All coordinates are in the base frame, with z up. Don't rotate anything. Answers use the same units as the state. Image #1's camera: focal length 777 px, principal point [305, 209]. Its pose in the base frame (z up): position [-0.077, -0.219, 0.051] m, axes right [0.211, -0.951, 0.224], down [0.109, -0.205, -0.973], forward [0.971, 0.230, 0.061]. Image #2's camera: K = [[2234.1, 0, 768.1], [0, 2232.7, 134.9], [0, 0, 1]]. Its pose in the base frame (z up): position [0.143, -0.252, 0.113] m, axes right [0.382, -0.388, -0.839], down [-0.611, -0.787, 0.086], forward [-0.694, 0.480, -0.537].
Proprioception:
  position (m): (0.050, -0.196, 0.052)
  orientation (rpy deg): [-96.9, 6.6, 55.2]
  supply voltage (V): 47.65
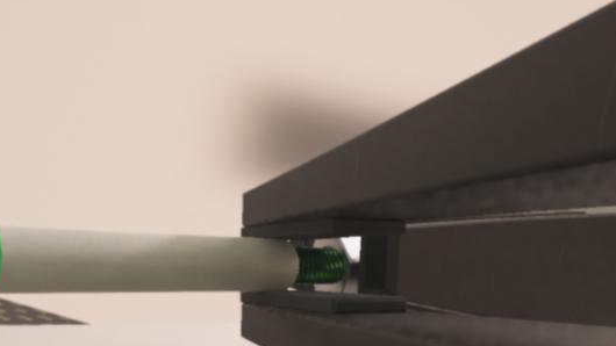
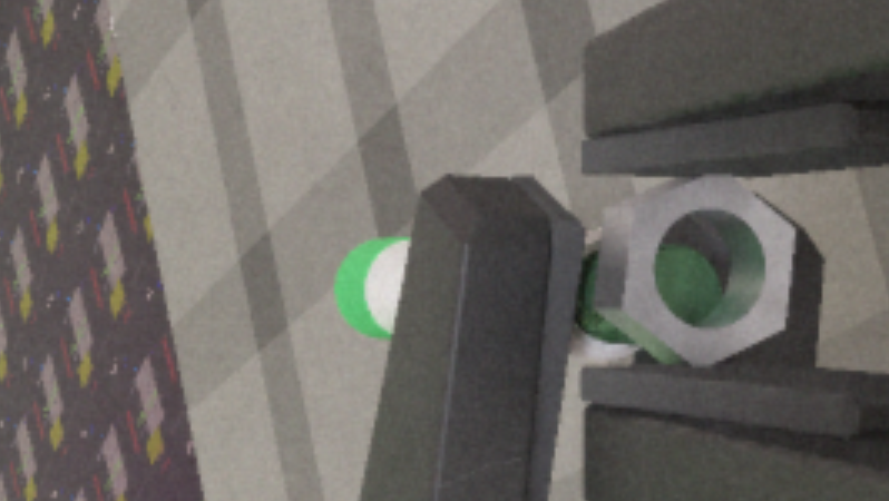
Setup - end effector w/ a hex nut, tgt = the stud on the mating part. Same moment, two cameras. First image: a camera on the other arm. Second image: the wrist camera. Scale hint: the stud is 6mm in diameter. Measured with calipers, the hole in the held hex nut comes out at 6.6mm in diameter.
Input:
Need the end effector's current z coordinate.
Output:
0.052
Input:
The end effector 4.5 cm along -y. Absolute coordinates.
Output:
(0.050, -0.241, 0.052)
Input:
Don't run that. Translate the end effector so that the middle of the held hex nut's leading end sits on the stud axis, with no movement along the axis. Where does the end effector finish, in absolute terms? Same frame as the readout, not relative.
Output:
(0.049, -0.197, 0.052)
